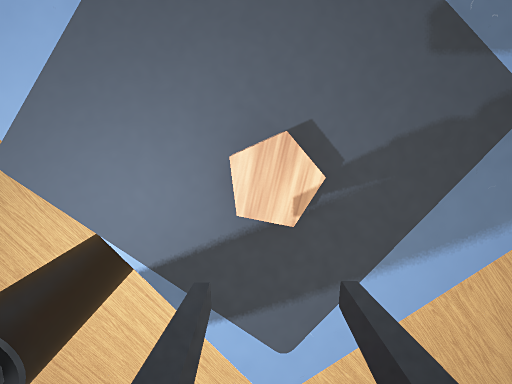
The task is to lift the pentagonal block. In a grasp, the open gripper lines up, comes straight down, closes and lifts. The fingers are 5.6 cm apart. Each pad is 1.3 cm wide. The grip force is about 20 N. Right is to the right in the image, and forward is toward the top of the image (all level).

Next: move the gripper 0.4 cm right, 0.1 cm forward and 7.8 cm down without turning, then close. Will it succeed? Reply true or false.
false

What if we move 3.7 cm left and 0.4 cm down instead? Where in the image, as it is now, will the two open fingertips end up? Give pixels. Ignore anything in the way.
[129, 289] and [254, 287]

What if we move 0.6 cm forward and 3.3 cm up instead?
[189, 349] and [380, 346]

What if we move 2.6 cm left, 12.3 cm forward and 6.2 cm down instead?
[175, 37] and [272, 38]
